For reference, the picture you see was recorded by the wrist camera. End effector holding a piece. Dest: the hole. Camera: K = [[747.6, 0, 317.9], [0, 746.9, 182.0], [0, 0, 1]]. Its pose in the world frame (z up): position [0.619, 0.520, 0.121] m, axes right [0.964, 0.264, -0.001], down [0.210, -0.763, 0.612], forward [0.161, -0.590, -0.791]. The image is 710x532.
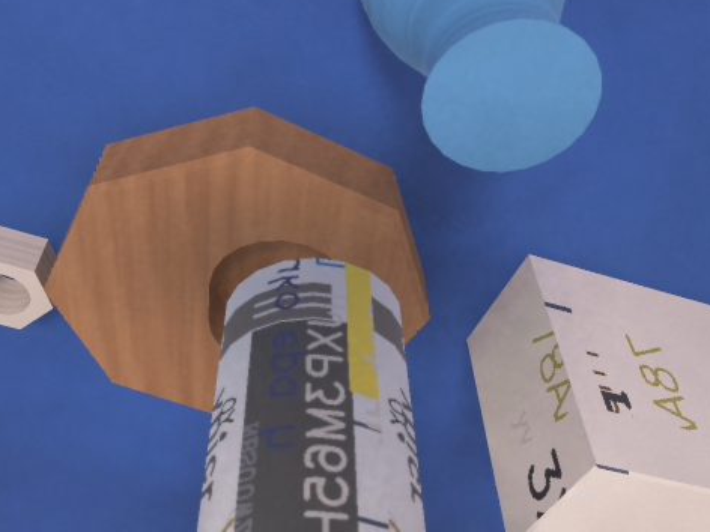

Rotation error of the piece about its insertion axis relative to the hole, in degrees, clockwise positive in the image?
-5
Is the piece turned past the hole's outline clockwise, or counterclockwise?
counterclockwise
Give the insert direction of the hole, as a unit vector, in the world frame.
[0.00, 0.00, -1.00]
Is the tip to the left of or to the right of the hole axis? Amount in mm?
6.7 mm right
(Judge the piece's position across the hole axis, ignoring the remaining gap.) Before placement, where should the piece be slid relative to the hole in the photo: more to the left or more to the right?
It should be slid more to the left.
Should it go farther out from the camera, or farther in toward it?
Farther out from the camera, 21.3 mm.
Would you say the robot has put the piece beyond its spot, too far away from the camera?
No
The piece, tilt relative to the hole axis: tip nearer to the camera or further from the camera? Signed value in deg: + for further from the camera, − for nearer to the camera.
0
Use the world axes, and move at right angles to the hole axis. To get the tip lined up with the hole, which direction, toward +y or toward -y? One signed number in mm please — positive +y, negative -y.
-22.3
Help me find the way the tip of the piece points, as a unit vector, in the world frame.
[0.00, 0.00, -1.00]
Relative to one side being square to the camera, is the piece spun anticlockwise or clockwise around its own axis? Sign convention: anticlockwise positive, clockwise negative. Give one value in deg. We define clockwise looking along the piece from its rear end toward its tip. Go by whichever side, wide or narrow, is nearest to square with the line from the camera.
0
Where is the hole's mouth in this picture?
[276, 308]
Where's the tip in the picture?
[313, 336]
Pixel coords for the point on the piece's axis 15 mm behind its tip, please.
[312, 416]
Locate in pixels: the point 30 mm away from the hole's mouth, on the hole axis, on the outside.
[269, 436]
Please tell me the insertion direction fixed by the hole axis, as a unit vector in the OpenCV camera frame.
[0.00, -0.61, 0.79]
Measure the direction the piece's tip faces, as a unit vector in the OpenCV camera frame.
[0.00, -0.61, 0.79]
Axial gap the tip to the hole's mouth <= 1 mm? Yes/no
No
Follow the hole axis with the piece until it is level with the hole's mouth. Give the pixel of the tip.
[313, 231]
